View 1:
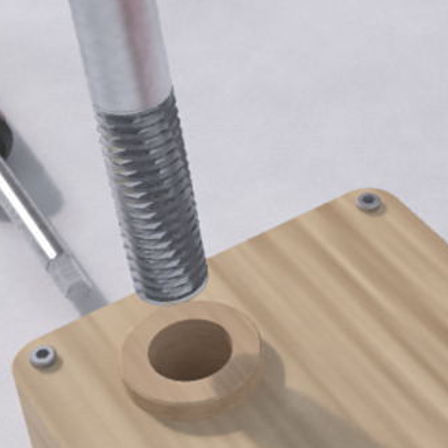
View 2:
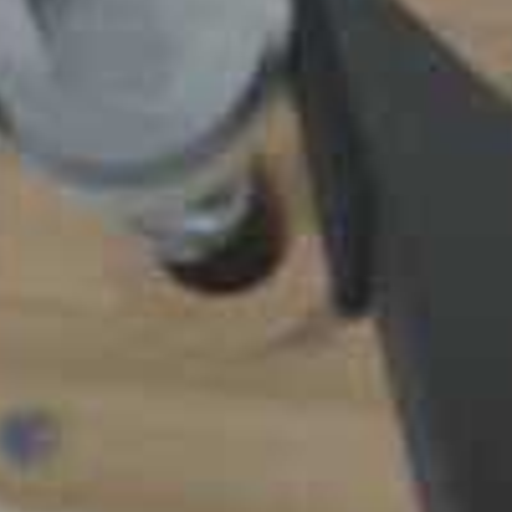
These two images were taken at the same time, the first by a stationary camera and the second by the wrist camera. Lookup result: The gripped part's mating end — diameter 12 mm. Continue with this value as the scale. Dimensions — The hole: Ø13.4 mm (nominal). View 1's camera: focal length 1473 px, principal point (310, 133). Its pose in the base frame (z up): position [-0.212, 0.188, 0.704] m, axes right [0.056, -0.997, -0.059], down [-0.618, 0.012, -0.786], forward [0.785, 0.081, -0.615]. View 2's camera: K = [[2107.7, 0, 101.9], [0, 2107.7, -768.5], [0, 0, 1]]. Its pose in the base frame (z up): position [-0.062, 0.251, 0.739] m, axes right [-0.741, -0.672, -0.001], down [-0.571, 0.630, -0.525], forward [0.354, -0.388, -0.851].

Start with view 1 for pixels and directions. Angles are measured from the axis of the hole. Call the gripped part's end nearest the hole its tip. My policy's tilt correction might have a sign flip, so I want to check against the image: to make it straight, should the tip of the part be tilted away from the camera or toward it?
The tip should be tilted away from the camera.
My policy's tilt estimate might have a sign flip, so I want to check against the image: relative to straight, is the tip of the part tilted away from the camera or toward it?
The tip is tilted toward the camera.
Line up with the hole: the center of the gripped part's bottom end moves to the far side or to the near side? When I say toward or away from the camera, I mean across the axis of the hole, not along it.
near side
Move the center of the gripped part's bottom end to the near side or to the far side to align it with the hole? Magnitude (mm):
near side, 4 mm
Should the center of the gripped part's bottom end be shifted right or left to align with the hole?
right
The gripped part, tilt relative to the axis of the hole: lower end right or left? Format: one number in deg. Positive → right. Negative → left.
2
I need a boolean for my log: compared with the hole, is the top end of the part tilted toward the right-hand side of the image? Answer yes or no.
no
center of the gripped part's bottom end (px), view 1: (171, 282)
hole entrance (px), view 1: (190, 349)
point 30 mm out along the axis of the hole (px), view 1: (167, 204)
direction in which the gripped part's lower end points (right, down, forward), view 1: [0.11, 0.82, 0.56]
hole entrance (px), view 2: (219, 212)
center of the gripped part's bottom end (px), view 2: (179, 185)
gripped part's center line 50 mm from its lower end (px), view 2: (142, 73)
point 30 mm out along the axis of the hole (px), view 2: (238, 160)
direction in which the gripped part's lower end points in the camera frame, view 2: [0.08, 0.52, 0.85]
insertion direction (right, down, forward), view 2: [0.00, 0.53, 0.85]
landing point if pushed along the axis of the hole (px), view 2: (175, 203)
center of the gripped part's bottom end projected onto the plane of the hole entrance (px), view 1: (180, 333)
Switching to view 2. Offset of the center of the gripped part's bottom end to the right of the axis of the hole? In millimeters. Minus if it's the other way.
-4
